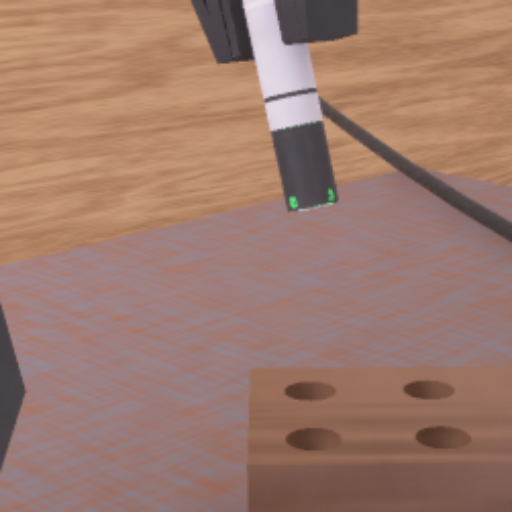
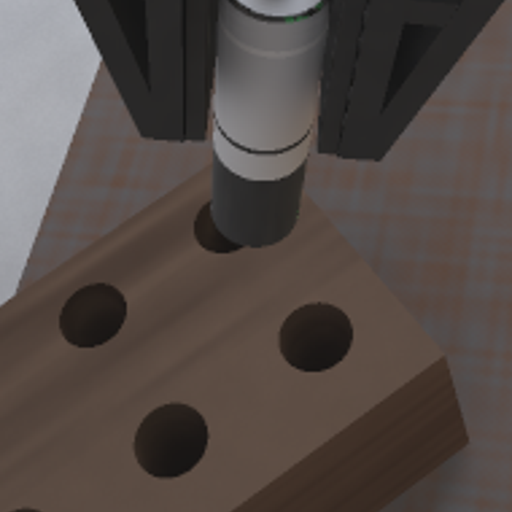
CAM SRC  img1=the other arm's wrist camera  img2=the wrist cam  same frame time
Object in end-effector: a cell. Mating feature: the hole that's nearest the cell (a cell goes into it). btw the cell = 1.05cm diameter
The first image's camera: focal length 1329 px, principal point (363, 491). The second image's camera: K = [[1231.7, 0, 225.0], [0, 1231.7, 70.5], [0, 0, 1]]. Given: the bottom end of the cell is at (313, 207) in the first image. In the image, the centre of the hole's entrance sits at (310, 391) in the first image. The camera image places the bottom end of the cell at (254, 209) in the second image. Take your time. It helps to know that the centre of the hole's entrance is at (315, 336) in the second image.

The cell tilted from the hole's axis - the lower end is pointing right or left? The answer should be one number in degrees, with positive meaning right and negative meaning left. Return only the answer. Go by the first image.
12
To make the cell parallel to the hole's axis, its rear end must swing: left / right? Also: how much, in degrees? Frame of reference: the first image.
Right, 12°
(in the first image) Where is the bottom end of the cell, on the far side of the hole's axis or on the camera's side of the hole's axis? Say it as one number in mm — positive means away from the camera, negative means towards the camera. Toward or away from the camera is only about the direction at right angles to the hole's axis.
2.1
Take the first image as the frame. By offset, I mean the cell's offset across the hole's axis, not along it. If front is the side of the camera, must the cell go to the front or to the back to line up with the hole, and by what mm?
To the front, 2.1 mm.
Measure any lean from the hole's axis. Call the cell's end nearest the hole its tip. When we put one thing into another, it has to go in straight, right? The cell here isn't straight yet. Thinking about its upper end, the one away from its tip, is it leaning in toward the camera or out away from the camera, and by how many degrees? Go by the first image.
Out away from the camera, 12 degrees.
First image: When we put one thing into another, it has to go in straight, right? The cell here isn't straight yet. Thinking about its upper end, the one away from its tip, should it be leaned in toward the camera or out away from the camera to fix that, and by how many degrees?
In toward the camera, 12 degrees.
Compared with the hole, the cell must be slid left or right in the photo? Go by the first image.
Left
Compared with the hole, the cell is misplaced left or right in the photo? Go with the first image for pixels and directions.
Right
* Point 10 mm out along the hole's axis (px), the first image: (310, 345)
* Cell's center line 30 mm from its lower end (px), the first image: (281, 51)
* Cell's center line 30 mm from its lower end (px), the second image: (268, 64)
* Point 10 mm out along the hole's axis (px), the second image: (300, 303)
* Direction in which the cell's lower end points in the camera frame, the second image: [-0.03, 0.57, 0.82]
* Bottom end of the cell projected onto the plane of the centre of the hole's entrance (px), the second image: (318, 350)
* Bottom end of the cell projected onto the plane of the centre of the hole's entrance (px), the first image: (314, 387)
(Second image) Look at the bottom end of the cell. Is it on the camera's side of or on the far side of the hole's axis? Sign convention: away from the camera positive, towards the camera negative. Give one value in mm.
-2.2
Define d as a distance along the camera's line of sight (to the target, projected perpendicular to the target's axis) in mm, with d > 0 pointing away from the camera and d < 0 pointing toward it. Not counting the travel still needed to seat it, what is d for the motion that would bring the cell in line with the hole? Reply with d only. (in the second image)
2.2
